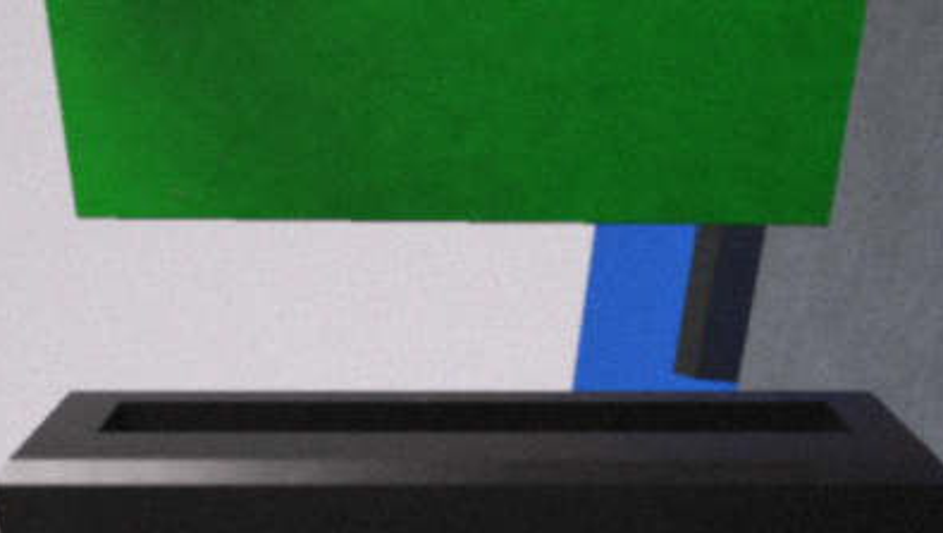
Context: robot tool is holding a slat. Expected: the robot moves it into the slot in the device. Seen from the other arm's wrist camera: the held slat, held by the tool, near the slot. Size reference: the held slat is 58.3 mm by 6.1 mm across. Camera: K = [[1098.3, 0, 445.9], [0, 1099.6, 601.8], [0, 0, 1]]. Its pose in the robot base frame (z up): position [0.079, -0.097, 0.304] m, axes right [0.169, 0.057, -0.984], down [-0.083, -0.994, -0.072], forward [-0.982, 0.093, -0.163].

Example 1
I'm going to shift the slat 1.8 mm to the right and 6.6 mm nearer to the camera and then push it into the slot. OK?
Yes. It's already straight, so go ahead.
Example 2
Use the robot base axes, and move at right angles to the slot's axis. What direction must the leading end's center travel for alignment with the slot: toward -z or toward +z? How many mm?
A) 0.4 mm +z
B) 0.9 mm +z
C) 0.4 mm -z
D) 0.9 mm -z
D
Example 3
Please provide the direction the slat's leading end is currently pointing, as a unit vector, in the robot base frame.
[-0.55, -0.83, -0.13]
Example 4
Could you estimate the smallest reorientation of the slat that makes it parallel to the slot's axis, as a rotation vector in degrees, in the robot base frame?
[1, 0, -1]
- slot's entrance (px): (473, 416)
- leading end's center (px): (453, 216)
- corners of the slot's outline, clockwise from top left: (119, 401), (826, 401), (853, 432), (96, 432)
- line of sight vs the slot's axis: 70 degrees
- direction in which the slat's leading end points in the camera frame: [-0.01, 0.88, 0.48]
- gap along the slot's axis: 14.4 mm
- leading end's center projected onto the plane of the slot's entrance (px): (452, 389)
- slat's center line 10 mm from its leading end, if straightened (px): (453, 77)
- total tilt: 1 degree
